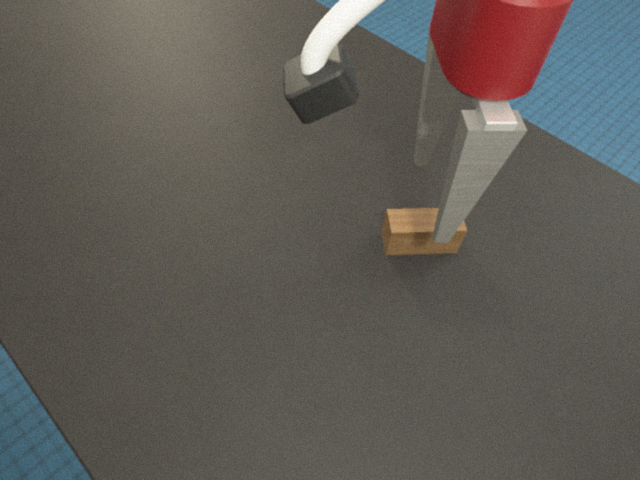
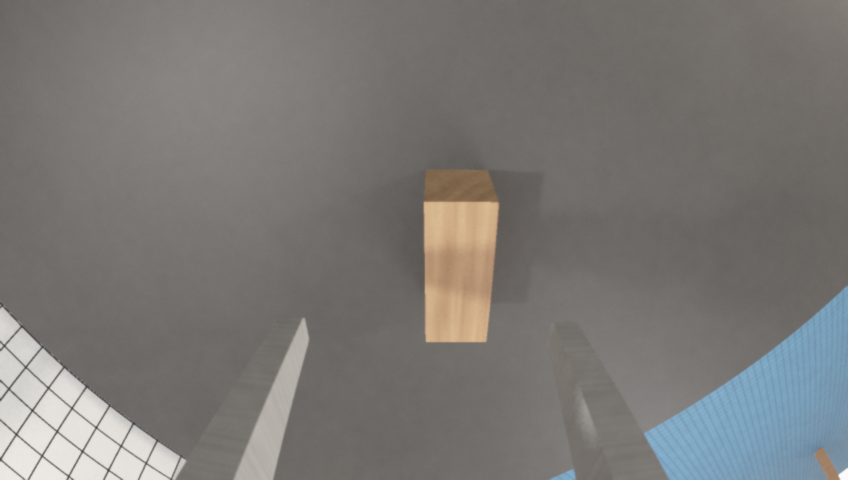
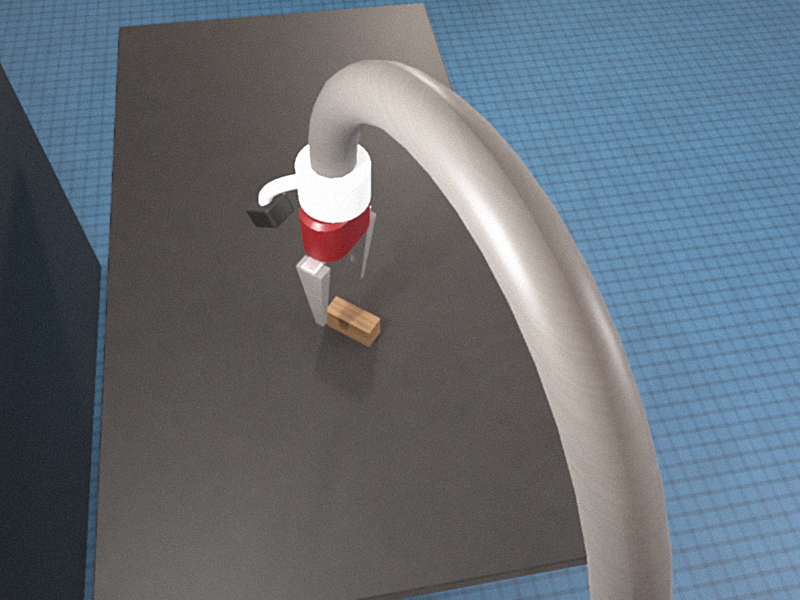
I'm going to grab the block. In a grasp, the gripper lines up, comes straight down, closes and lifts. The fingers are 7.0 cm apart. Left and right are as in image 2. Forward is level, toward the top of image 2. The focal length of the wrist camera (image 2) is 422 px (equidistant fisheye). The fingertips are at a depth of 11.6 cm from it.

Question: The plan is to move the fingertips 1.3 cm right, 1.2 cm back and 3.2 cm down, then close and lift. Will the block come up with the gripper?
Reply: No

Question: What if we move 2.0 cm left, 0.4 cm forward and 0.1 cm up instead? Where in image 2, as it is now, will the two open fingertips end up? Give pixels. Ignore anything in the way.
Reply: (239, 314) and (481, 324)

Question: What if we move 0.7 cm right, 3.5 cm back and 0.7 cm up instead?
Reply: (342, 421) and (553, 422)

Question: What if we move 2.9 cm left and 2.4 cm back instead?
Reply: (239, 375) and (446, 388)
